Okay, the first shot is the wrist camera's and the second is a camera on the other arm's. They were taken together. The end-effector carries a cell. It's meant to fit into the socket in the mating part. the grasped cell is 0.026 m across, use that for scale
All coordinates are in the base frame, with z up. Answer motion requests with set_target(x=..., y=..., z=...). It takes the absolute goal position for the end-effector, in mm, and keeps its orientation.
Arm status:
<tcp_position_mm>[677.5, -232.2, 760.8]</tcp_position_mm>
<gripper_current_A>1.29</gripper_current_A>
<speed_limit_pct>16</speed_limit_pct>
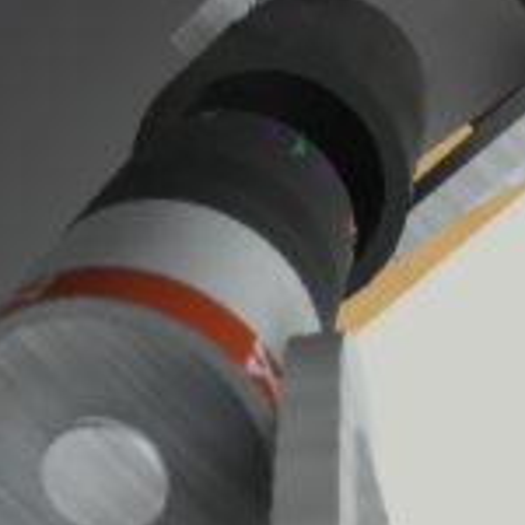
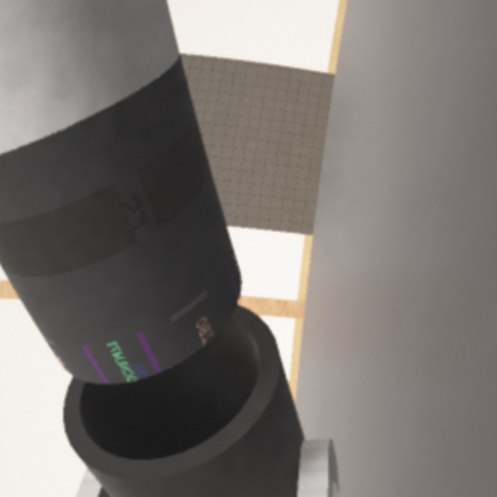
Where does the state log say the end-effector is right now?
[677.5, -232.2, 760.8]

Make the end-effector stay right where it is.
set_target(x=677.5, y=-232.2, z=760.8)
